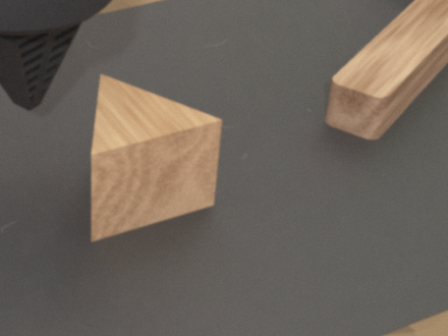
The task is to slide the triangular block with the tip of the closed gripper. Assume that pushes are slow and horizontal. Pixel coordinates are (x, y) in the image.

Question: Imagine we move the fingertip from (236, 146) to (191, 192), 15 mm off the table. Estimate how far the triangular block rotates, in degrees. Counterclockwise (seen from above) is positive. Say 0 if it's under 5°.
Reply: -51
